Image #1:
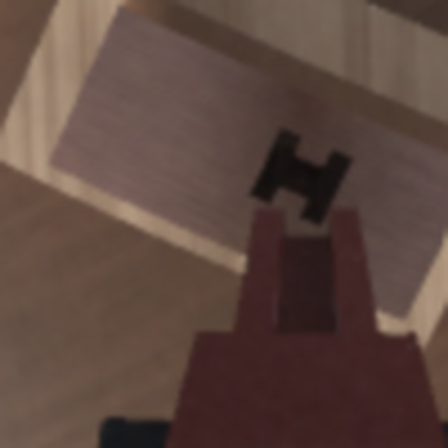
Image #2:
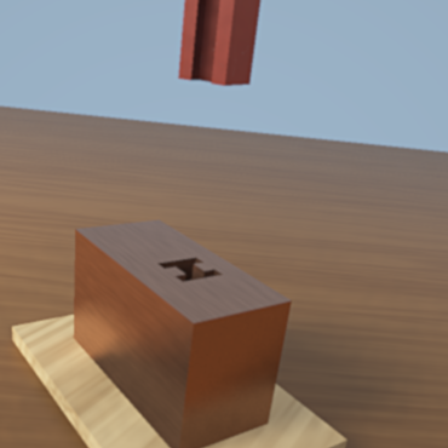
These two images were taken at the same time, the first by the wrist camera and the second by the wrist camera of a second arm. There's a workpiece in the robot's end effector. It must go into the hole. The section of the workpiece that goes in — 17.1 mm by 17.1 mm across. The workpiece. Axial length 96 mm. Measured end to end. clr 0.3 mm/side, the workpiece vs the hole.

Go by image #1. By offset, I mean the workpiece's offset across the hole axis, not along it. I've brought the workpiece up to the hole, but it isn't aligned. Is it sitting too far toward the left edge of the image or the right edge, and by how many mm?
The right edge, 0.8 mm
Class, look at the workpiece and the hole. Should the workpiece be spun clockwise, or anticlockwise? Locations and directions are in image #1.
clockwise
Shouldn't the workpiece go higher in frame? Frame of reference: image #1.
No
